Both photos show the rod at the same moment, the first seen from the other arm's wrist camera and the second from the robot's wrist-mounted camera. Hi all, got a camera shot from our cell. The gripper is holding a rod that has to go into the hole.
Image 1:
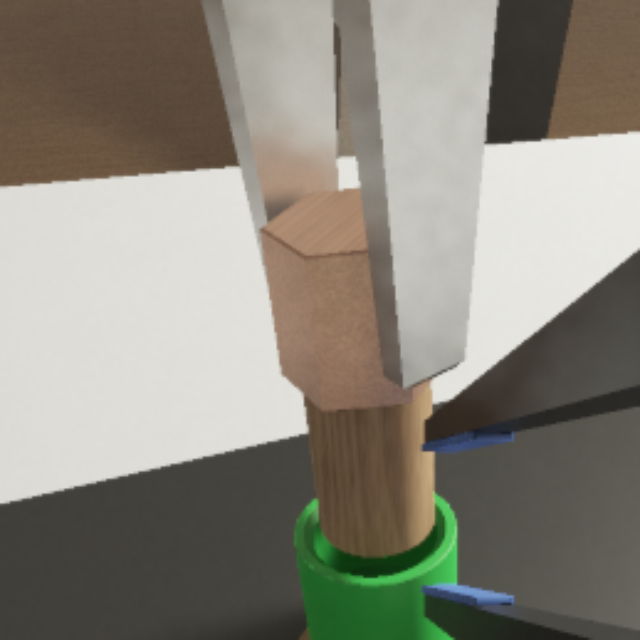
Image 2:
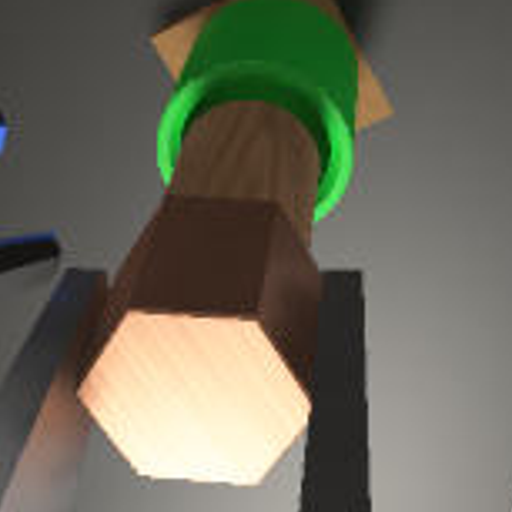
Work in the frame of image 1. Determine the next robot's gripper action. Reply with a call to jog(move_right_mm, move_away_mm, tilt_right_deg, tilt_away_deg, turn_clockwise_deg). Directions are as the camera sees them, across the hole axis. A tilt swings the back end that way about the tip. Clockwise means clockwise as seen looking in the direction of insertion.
jog(-0.8, 0.1, 0, 0, 0)
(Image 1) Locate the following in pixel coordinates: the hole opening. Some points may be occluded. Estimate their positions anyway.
(374, 527)
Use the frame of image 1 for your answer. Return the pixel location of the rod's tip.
(377, 523)
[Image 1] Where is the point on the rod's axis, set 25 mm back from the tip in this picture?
(370, 436)
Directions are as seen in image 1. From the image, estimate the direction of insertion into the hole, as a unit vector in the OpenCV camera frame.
[0.13, 0.76, 0.64]
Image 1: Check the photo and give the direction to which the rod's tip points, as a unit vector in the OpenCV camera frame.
[0.13, 0.76, 0.64]
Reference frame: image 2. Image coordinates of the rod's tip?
(250, 159)
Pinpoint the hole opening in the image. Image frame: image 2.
(254, 153)
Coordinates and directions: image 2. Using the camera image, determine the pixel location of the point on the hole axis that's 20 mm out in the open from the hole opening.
(242, 204)
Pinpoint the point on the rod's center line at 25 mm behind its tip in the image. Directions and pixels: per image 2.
(235, 225)
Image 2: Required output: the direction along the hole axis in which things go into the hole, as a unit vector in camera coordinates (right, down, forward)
[0.00, -0.51, 0.86]
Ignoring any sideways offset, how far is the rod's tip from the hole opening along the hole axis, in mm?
1.2 mm
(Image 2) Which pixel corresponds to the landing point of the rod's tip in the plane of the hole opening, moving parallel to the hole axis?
(251, 156)
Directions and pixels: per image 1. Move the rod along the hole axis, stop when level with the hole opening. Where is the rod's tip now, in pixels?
(377, 527)
